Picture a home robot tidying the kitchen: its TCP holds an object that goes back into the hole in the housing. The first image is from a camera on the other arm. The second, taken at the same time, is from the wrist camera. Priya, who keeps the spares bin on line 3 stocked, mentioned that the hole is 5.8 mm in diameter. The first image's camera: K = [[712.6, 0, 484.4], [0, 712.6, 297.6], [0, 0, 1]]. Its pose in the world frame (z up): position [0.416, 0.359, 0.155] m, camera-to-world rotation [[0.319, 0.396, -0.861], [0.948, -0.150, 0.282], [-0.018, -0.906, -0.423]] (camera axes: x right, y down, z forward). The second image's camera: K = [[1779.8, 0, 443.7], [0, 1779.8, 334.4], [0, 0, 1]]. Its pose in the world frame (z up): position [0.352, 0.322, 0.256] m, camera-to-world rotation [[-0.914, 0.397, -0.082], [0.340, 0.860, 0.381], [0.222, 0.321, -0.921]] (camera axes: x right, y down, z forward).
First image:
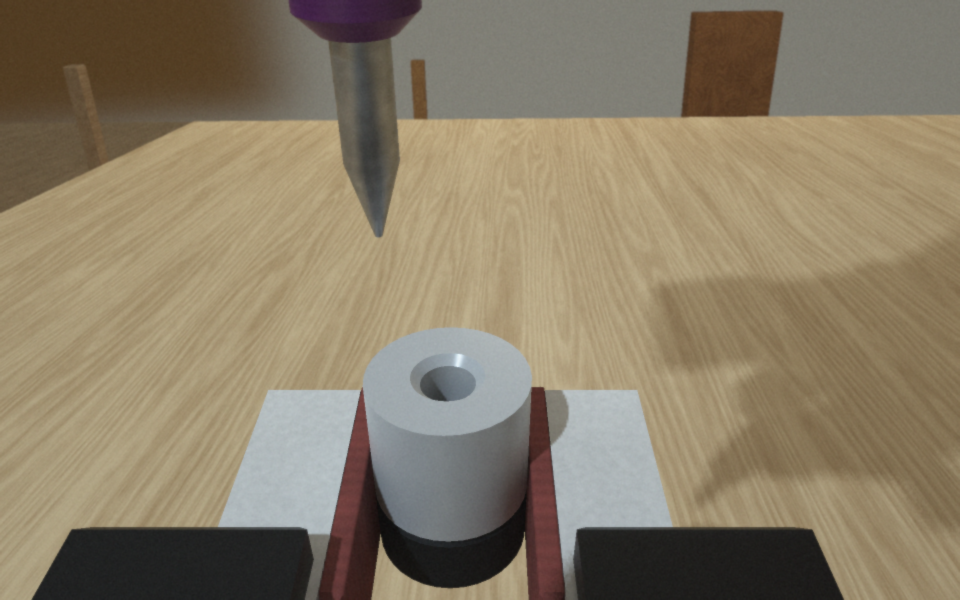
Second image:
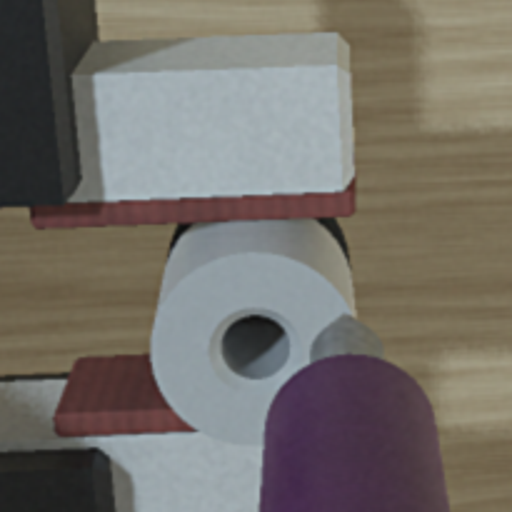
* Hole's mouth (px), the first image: (447, 376)
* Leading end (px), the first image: (378, 235)
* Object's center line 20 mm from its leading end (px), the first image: (359, 32)
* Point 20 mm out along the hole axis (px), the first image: (441, 198)
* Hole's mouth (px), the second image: (255, 351)
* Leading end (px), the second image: (345, 318)
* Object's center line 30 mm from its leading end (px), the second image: (353, 487)
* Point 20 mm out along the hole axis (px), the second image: (251, 449)
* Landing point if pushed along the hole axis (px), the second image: (340, 267)
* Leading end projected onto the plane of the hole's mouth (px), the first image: (387, 333)

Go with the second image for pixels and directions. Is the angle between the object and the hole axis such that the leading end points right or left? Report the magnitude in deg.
Right, 1°

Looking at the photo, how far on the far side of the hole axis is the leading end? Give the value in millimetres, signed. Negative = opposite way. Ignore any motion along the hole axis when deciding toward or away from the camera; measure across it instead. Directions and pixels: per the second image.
-7.3

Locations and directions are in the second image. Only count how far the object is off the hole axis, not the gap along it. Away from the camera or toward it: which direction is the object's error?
Toward the camera.

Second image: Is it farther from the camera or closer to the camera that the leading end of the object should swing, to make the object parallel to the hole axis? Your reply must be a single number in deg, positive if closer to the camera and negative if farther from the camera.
0

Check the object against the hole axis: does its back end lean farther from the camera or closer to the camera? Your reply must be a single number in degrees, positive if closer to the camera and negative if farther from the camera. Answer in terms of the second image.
0
